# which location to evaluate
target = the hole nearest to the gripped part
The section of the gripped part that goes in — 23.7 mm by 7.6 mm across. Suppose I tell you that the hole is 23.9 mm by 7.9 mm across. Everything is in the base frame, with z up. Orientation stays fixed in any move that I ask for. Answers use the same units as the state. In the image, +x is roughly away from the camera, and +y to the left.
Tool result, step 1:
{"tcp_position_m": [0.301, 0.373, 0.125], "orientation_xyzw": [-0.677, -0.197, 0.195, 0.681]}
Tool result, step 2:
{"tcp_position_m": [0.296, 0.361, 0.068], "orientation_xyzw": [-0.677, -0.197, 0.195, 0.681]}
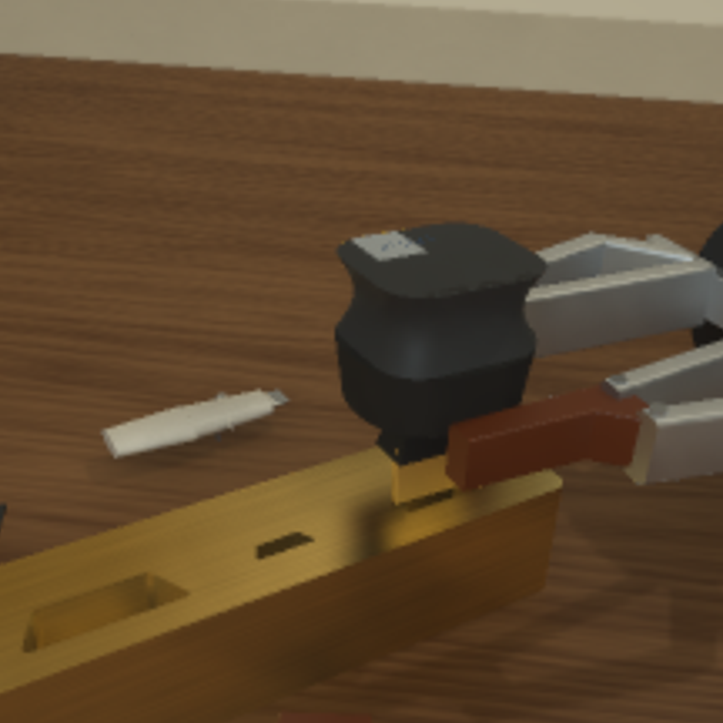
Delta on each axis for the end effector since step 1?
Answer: [-0.005, -0.012, -0.057]

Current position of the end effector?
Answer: [0.296, 0.361, 0.068]

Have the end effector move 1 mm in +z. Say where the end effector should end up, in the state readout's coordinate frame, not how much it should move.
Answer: [0.296, 0.361, 0.069]
